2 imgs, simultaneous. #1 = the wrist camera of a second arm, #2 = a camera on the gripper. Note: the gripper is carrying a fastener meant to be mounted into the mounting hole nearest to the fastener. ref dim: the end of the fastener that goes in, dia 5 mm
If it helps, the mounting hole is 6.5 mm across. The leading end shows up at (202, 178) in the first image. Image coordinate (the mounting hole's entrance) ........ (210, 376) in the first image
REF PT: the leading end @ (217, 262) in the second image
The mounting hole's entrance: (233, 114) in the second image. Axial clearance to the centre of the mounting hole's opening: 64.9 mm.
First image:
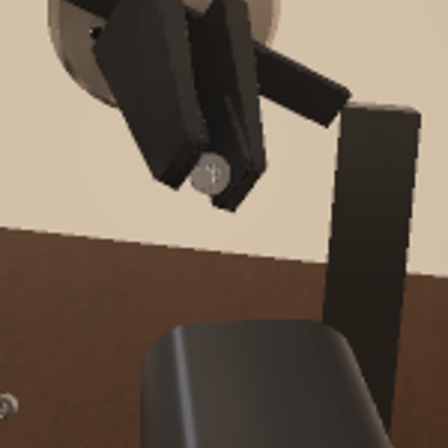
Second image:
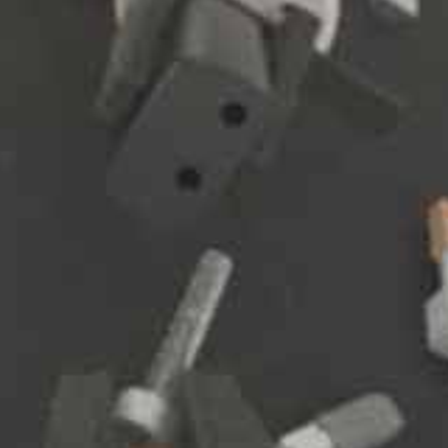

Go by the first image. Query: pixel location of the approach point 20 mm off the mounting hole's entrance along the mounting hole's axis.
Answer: (198, 295)
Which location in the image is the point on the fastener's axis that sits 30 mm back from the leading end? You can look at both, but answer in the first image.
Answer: (209, 174)
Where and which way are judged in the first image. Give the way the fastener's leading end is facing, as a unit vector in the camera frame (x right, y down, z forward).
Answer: [-0.08, 0.00, -1.00]
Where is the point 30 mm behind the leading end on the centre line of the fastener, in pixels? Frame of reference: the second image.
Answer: (148, 418)
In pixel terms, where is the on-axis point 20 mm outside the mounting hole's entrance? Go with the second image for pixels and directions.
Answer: (235, 152)
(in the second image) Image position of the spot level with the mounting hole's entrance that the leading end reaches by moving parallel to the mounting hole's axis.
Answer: (215, 106)
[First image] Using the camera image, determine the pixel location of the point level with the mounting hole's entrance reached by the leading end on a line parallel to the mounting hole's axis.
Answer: (245, 378)
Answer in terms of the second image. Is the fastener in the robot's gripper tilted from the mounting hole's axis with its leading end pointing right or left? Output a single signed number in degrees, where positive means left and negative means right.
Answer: -18
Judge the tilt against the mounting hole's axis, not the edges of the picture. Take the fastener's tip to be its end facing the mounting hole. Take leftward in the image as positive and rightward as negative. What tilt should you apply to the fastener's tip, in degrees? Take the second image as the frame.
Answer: 18°
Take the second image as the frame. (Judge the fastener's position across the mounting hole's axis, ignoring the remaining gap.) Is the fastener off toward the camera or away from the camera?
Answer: toward the camera
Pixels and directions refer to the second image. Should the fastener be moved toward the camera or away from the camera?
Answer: away from the camera
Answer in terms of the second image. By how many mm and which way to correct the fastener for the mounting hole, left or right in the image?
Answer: 4.0 mm right
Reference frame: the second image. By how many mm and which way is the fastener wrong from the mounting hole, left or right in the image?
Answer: 4.0 mm left
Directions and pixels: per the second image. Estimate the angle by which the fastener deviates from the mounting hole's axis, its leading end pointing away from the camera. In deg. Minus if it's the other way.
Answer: -14
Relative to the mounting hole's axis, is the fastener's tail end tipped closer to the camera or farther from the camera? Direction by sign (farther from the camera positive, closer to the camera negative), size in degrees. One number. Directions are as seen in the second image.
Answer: 14
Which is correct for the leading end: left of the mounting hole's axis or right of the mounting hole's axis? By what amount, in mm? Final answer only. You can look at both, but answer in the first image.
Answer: Right, 4.3 mm
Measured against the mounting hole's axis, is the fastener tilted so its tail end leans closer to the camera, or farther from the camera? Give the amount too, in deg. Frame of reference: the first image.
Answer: Farther, 22 degrees
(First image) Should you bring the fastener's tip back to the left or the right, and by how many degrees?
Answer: The right, 4°
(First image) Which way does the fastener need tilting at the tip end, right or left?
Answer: Right
